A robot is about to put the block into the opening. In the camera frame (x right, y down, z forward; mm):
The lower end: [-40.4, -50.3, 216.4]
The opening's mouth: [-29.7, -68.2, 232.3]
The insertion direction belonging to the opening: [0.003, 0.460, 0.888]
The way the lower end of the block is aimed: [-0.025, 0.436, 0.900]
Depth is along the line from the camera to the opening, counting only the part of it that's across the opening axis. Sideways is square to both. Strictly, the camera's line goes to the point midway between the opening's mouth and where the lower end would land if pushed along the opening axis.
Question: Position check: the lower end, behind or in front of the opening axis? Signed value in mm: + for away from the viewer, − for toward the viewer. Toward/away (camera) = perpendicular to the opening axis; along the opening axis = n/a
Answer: -20.3

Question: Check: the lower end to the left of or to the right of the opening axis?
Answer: left

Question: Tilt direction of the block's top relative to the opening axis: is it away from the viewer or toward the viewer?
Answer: toward

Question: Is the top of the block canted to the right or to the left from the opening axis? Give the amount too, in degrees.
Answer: 1° right
